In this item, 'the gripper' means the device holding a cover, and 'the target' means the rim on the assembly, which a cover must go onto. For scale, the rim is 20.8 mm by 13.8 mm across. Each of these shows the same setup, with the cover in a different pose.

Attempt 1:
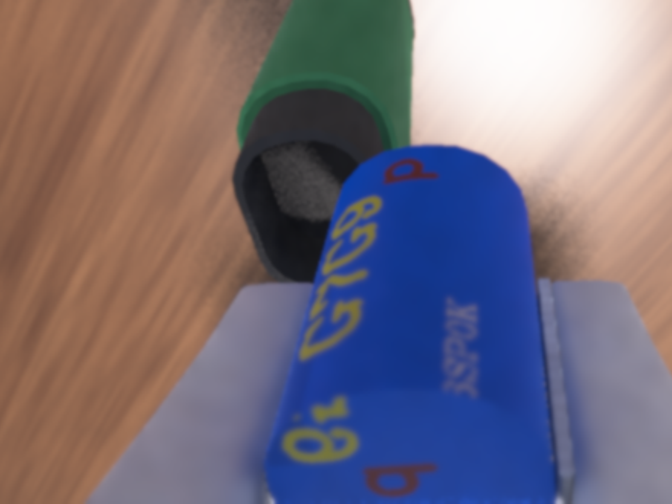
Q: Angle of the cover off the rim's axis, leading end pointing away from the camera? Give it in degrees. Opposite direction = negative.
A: -1
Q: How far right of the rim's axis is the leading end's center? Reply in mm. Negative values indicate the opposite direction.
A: 12.3
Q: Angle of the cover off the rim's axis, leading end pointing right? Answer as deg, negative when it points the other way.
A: 4
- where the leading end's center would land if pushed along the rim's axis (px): [437, 221]
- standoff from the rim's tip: 4.7 mm

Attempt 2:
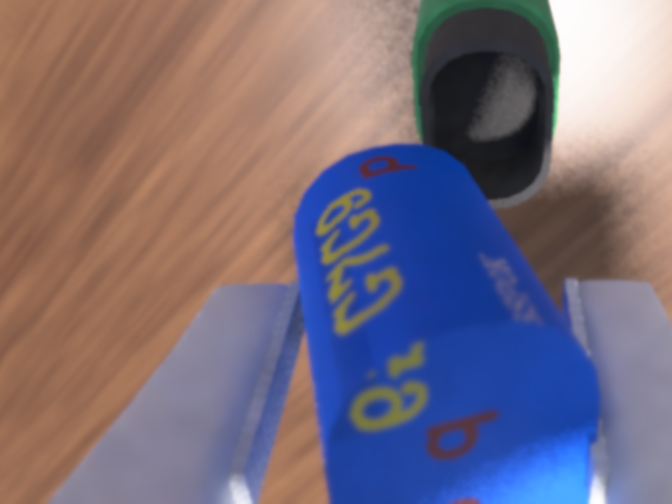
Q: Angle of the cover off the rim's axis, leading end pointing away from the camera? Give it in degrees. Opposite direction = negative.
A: 8
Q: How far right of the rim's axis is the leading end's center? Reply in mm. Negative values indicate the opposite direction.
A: -8.6
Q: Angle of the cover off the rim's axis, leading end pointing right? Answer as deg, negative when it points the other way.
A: -17
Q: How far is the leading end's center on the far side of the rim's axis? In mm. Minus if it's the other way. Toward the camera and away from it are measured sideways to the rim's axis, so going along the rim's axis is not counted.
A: 8.5
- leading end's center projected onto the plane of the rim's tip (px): [403, 190]
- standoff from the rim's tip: 11.2 mm

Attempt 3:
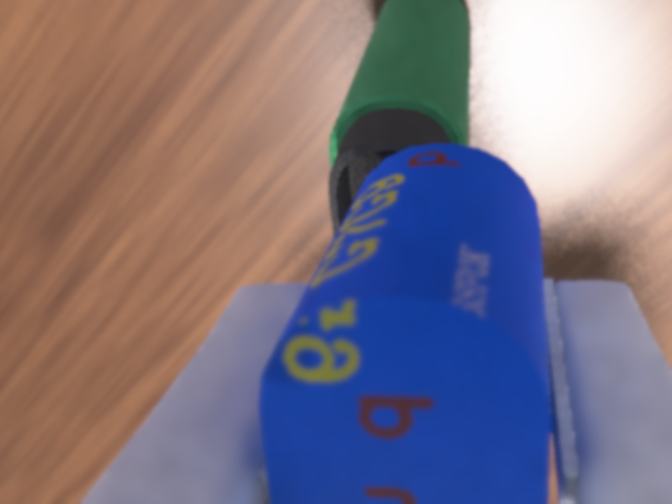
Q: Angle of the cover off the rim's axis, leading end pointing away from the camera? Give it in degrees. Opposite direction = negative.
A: 7
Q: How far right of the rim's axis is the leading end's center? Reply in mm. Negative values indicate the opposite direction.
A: 6.4
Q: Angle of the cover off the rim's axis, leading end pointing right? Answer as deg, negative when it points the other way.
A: 4
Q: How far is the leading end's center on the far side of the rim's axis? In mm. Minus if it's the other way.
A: -4.2
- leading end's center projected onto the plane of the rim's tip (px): [451, 196]
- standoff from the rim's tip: 12.1 mm

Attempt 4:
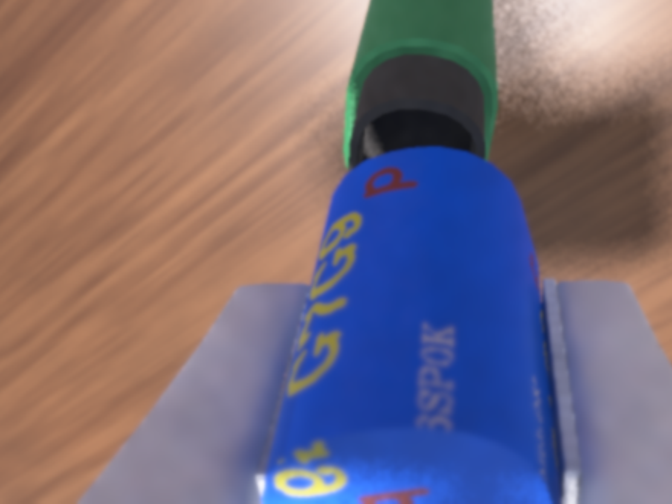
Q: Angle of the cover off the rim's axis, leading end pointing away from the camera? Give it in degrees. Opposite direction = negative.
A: 0
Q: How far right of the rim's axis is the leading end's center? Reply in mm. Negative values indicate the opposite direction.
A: 2.9
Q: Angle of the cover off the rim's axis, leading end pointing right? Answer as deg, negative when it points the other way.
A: 0
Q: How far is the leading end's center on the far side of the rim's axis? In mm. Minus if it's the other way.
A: 1.0
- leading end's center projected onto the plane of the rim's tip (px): [441, 189]
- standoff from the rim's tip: 8.3 mm

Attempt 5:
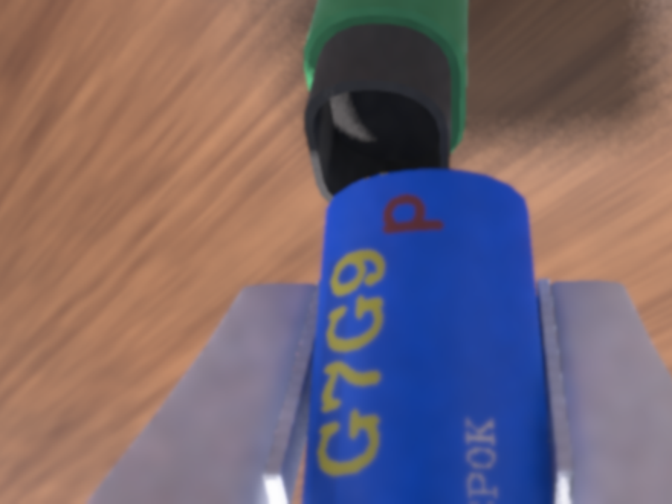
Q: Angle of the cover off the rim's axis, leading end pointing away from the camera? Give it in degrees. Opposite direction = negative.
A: -11
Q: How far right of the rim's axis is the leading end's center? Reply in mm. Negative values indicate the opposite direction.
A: 5.8
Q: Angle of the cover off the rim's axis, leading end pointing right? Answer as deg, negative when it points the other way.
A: -4
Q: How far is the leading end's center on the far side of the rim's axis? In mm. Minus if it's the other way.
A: 1.2
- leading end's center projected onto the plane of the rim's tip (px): [436, 171]
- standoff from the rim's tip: 7.8 mm

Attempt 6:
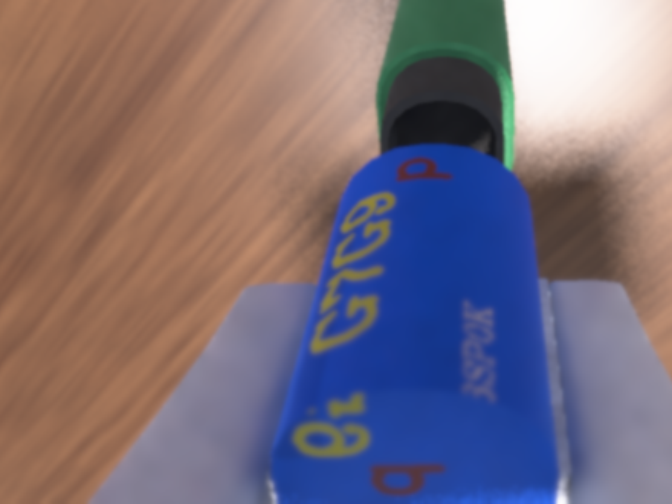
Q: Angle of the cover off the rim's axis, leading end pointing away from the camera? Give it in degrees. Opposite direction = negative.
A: 0
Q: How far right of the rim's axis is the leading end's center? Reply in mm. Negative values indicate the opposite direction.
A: 0.0
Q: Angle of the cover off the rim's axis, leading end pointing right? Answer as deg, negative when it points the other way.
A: 0
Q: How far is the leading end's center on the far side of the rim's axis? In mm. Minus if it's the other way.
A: 0.0
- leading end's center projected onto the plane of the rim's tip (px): [443, 171]
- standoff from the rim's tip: 13.6 mm

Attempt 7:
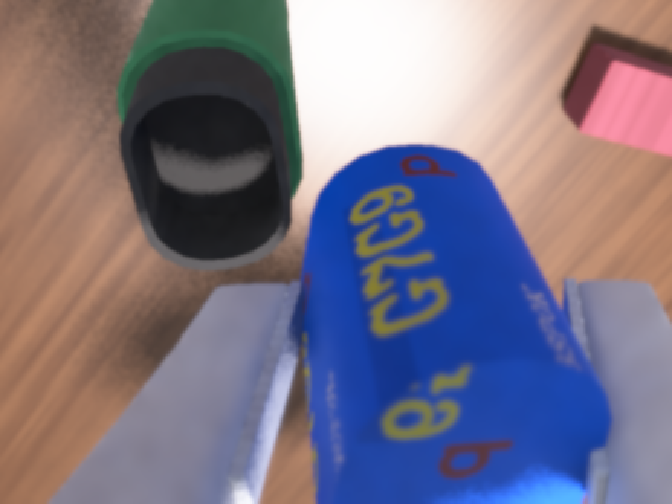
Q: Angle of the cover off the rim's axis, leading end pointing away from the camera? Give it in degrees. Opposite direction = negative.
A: -1
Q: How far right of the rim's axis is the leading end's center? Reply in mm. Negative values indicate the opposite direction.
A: 16.7
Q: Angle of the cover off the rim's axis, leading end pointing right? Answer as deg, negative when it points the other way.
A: 0
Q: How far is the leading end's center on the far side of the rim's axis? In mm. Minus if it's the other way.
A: 6.4
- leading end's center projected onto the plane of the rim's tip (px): [388, 215]
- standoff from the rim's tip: 6.6 mm

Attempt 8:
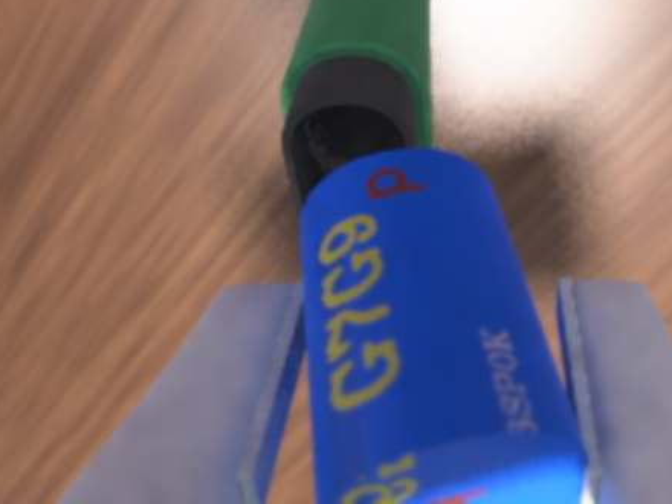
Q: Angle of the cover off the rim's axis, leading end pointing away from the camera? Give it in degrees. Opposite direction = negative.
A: -5
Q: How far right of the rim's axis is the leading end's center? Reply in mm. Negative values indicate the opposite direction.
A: 5.6
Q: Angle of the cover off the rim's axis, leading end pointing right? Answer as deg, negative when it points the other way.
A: -11
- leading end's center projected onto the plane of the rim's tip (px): [404, 174]
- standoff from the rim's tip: 11.4 mm
